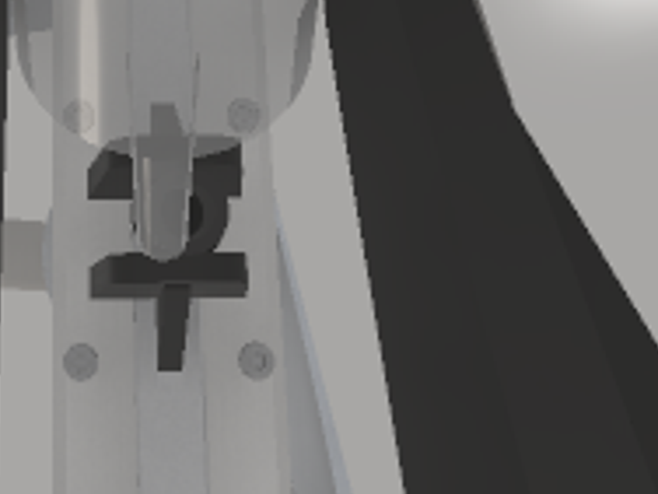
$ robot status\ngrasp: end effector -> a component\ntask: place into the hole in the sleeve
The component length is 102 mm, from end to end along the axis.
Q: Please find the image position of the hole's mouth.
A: [187, 210]

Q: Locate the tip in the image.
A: [161, 237]

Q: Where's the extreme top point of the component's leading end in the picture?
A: [160, 215]

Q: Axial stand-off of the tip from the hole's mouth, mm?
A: Can't tell exactly when looking along the axis: probably 36 to 52 mm. A look from the side would help.

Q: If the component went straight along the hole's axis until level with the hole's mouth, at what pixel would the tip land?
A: [150, 235]

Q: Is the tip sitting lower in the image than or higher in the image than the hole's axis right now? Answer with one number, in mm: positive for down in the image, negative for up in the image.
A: 2.5

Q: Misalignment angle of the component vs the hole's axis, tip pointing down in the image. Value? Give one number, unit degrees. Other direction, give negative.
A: 31

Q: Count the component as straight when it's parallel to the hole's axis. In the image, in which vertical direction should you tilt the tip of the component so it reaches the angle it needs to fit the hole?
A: Up

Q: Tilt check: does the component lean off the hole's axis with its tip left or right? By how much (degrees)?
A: 1 deg right

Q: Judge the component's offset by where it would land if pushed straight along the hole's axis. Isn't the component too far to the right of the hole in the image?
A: No

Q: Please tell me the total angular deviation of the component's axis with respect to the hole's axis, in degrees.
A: 31
